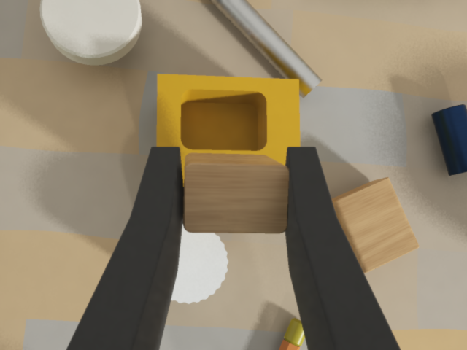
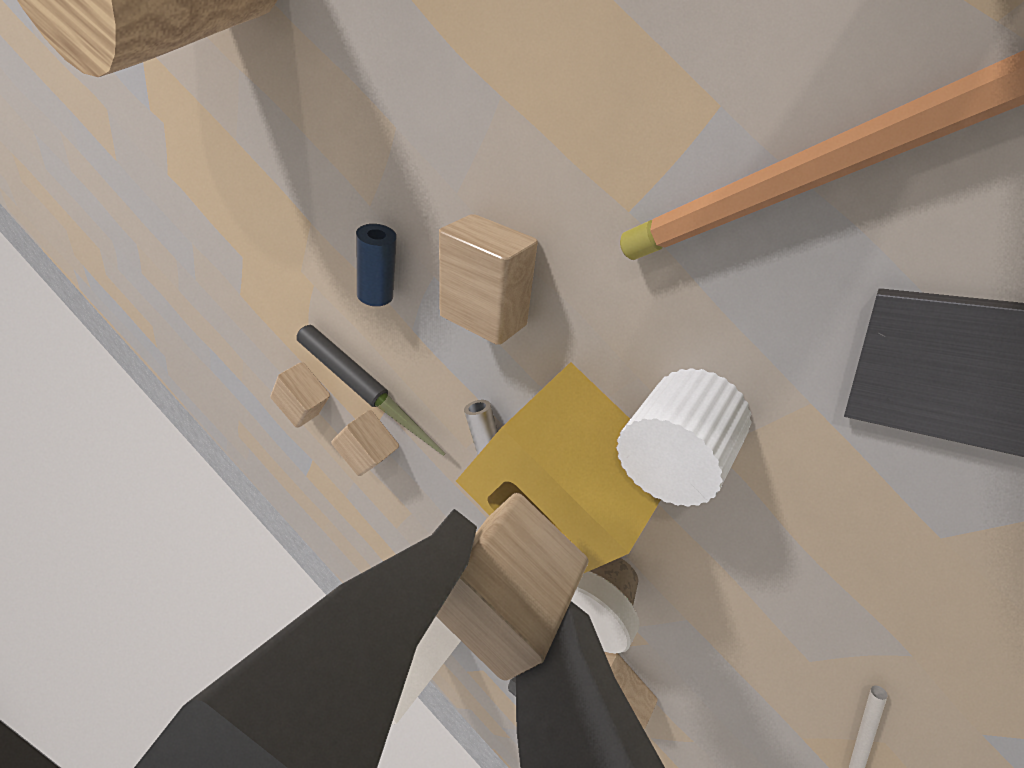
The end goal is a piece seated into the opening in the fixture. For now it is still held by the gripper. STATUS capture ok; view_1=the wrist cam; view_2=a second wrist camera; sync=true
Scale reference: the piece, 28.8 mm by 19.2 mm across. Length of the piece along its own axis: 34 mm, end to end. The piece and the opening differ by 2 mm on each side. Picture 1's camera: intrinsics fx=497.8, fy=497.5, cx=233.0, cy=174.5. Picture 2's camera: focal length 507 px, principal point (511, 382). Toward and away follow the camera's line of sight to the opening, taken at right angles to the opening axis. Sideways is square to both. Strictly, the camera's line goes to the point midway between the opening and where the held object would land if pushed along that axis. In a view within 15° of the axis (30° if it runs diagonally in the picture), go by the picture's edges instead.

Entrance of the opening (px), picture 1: (224, 120)
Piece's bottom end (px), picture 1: (226, 181)
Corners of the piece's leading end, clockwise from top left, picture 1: (184, 152), (270, 154), (267, 210), (183, 208)
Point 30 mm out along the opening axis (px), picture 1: (235, 98)
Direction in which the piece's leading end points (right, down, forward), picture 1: [-0.09, -0.13, 0.99]
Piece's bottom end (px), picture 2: (536, 539)
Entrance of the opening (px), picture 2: (528, 522)
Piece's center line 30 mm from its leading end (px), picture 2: (488, 618)
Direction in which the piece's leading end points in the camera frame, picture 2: [0.43, -0.40, 0.81]
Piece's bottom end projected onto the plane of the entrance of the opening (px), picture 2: (565, 501)
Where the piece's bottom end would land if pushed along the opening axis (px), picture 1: (221, 186)
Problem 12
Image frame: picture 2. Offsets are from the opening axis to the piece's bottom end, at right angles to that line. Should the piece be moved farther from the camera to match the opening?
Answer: Yes
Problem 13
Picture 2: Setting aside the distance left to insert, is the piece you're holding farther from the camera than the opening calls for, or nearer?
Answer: Nearer
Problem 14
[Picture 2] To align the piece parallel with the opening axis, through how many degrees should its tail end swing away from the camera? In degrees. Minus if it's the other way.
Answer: 13
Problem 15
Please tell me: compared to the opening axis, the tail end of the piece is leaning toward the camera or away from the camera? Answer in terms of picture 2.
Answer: Toward
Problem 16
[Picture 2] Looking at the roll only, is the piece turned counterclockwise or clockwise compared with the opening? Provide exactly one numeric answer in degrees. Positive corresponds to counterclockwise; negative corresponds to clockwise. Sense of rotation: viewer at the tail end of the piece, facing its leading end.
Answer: -1
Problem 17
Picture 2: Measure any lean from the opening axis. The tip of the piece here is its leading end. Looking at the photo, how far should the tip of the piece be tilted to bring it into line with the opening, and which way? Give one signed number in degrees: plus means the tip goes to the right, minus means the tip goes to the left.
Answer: 5°
